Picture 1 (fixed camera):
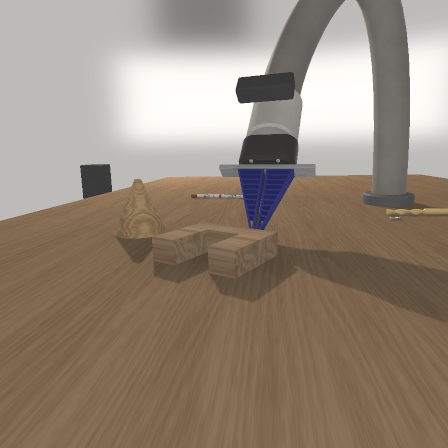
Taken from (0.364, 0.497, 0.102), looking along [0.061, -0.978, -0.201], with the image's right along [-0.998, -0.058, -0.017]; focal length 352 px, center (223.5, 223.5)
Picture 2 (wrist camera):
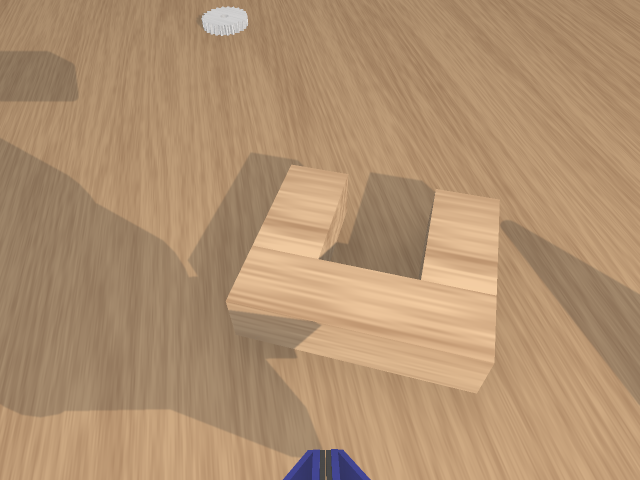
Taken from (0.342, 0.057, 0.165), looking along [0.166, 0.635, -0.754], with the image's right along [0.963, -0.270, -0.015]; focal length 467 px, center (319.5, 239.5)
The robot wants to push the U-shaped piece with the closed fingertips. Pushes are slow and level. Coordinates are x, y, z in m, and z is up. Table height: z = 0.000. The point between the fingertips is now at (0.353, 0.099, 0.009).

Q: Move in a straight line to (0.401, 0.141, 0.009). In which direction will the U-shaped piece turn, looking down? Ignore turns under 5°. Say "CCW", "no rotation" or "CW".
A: CCW

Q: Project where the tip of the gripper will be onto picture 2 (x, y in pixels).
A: (414, 317)

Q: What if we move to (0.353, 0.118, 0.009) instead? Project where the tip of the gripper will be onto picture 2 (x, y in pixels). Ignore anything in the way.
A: (309, 405)
